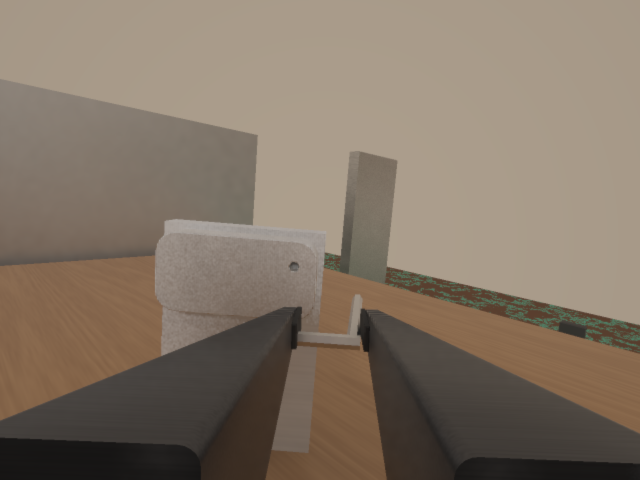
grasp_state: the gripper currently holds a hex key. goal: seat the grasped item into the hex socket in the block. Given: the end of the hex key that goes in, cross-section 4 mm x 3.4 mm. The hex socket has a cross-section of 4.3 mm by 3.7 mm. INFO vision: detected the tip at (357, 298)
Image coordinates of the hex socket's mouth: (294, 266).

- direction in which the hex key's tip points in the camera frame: [0.12, -0.11, 0.99]
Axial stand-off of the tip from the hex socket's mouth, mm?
Can't tell exactly from nearly end-on: roughly 0 to 5 mm. A look from the side would settle it.
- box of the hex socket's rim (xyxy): [289, 262, 299, 271]
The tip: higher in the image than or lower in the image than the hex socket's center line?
lower
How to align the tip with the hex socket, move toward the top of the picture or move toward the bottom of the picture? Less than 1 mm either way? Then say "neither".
up
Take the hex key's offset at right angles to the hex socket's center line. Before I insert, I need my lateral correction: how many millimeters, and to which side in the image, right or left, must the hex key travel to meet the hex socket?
25 mm, left
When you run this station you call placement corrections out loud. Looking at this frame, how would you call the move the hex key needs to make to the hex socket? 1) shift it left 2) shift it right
1
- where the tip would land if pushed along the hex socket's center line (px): (357, 297)
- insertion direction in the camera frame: [0.01, -0.12, 0.99]
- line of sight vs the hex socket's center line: 13°
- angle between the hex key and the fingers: 5°
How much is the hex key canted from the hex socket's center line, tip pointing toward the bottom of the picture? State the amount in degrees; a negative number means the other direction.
+1
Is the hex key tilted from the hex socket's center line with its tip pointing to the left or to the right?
right
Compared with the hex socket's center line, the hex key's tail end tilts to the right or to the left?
left
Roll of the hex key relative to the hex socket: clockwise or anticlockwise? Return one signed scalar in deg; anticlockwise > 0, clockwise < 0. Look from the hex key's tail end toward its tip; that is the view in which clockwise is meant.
+3
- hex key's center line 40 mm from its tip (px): (353, 336)
